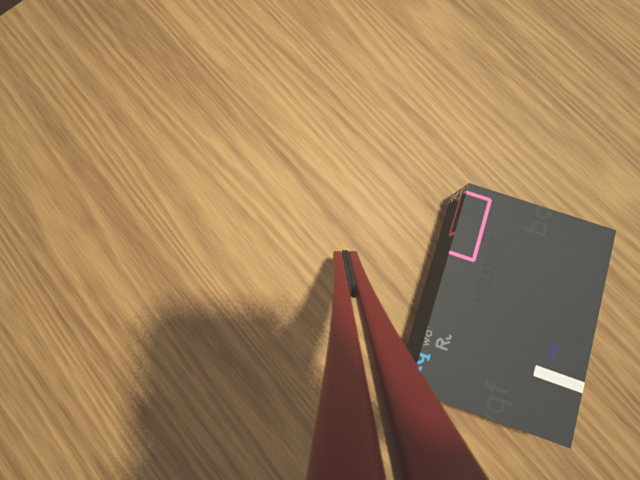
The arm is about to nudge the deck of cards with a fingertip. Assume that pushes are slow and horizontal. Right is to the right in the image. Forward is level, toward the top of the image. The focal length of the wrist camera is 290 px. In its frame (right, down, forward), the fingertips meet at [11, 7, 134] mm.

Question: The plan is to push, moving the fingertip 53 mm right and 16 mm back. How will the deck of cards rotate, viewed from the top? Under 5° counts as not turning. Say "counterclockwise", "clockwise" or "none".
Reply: none

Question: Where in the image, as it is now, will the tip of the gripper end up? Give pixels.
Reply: [461, 290]

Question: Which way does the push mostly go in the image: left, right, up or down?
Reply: right

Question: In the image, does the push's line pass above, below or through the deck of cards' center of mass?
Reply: Through it

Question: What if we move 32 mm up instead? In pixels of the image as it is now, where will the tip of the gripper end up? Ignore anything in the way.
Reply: [351, 247]
